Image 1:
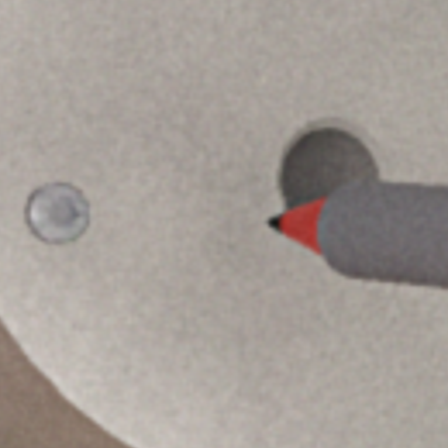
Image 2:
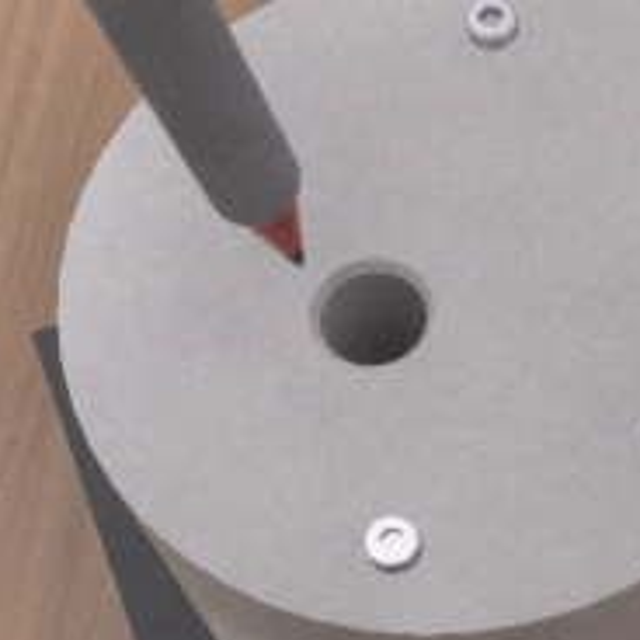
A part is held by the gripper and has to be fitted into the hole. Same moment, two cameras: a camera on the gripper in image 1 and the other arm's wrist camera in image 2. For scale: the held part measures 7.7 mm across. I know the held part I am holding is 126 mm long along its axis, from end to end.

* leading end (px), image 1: [271, 222]
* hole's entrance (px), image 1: [336, 182]
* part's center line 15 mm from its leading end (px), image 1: [380, 231]
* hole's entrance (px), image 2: [372, 313]
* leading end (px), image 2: [300, 262]
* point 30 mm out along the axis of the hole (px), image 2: [285, 49]
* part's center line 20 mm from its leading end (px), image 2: [219, 121]
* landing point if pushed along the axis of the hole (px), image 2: [303, 270]
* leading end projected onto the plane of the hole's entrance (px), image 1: [264, 223]
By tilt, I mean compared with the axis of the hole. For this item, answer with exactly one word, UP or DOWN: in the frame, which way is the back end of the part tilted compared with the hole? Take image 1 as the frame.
DOWN
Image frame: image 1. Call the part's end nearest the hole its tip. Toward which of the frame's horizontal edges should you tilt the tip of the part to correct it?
Toward the bottom edge
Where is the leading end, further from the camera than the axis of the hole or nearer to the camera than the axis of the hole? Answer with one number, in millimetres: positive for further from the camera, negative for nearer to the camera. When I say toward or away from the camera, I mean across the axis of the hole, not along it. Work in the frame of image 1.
-7.0
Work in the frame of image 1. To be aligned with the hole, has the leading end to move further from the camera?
yes
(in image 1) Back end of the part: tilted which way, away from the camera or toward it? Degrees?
Away from the camera, 3.8°
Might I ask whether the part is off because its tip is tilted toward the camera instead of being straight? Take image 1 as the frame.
Yes
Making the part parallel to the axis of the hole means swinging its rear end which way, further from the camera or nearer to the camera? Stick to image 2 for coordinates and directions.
further
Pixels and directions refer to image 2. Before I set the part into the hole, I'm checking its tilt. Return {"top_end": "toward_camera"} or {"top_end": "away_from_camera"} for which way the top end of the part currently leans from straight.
{"top_end": "toward_camera"}
